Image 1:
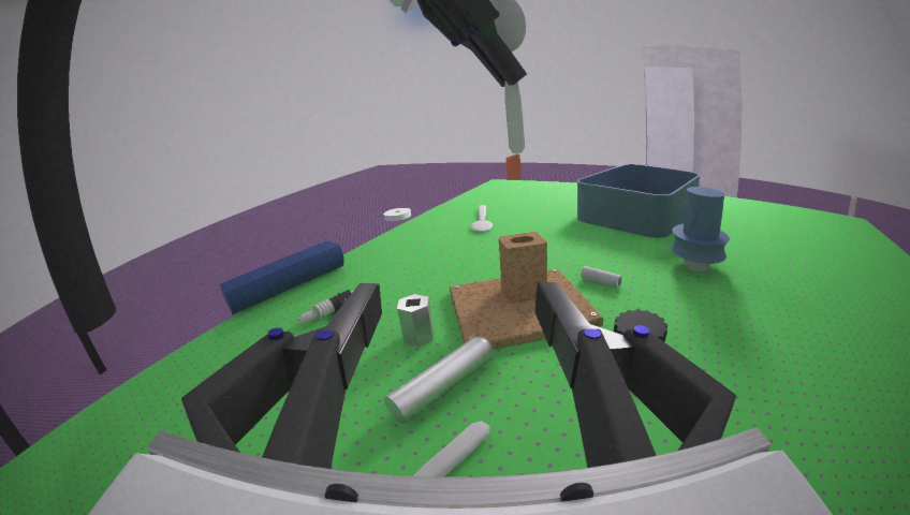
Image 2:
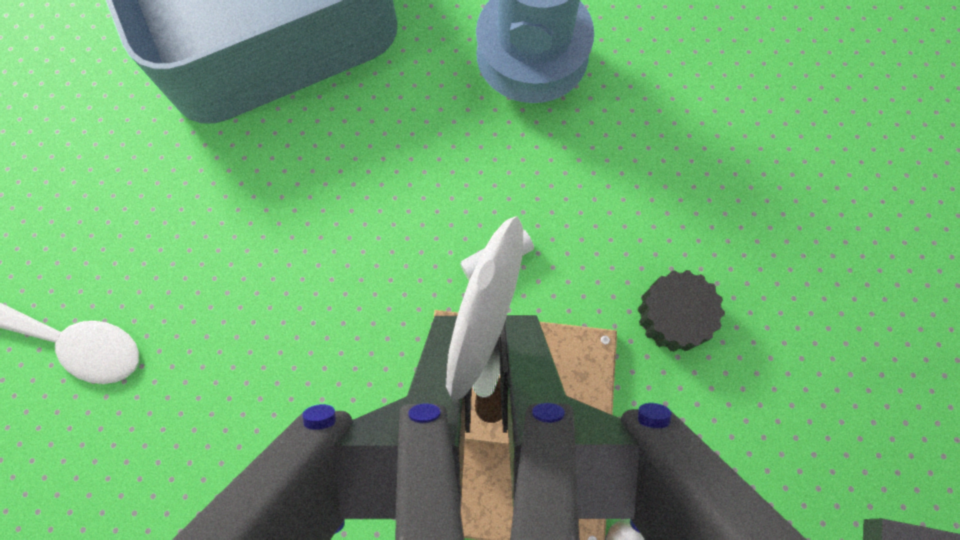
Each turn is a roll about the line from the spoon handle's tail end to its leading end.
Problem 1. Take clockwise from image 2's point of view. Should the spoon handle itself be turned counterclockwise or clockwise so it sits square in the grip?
counterclockwise
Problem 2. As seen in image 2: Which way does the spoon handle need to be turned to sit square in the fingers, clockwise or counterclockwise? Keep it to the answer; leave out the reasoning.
counterclockwise
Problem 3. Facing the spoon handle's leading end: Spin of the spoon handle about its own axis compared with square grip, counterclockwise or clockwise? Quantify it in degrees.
counterclockwise, 21°
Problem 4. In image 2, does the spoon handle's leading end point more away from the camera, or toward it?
away
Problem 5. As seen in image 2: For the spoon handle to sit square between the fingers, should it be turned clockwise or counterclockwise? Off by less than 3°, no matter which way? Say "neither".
counterclockwise
